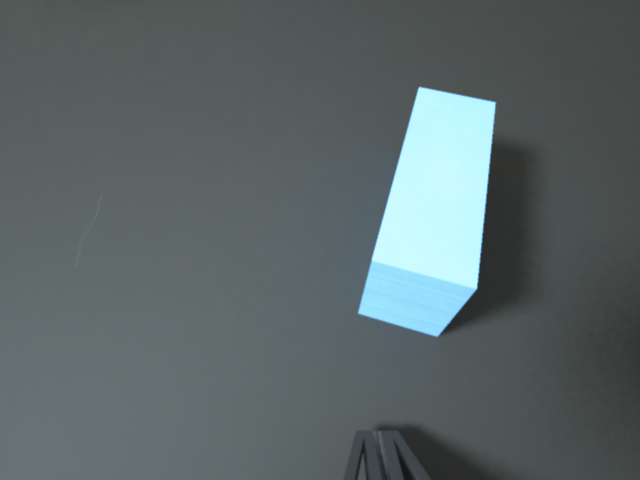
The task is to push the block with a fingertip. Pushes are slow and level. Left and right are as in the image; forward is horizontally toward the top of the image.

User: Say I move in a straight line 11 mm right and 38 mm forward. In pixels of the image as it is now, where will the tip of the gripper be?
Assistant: (404, 298)

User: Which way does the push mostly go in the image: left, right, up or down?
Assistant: up

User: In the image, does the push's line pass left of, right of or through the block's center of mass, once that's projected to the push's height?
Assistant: Through it

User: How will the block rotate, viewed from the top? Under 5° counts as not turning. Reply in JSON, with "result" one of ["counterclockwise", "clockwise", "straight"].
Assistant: {"result": "straight"}
